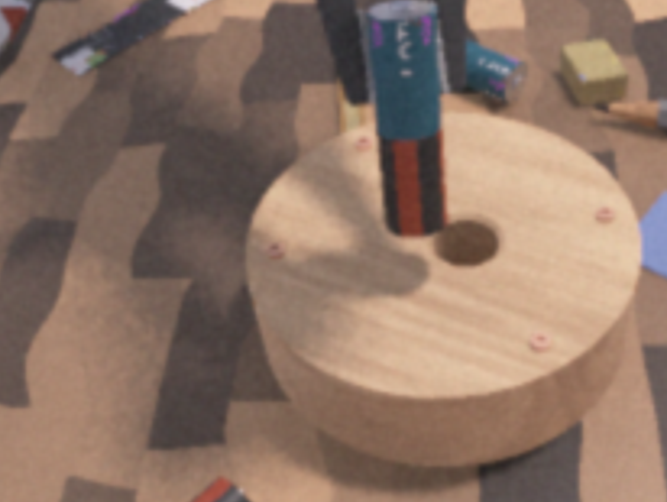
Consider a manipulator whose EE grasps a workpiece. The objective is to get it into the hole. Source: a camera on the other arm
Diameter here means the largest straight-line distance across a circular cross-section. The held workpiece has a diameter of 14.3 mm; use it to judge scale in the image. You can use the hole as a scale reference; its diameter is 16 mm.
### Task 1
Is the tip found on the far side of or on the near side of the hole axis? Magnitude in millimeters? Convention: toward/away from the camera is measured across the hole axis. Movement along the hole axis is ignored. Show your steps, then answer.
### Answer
Tip at (416, 223), hole at (465, 239)
Gap along the axis ≈ 13.2 mm
Pushed straight in, it lands at (419, 264)
Its miss has a component of 22.9 px to the near side
Scale that way ≈ 3.04 px/mm
Offset = 22.9 / 3.04 = 7.5 mm
Answer: Near side, 7.5 mm
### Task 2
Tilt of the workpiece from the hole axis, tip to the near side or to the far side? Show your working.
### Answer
If it were straight, the workpiece would be seen about 46° from end-on
It's seen about 60° from end-on
Its upper end leans 60 - 46 = 14° to the far side, so its tip points to the near side
Answer: Near side
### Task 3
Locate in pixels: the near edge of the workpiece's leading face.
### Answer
(416, 239)
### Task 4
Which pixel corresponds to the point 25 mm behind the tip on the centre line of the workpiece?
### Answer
(408, 121)
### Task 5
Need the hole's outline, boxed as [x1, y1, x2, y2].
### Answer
[432, 215, 498, 263]
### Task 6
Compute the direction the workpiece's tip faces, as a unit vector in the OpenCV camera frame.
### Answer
[0.01, 0.90, 0.45]
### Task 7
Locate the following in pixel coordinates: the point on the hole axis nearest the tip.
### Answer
(464, 198)
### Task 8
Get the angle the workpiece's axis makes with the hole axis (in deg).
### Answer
14°
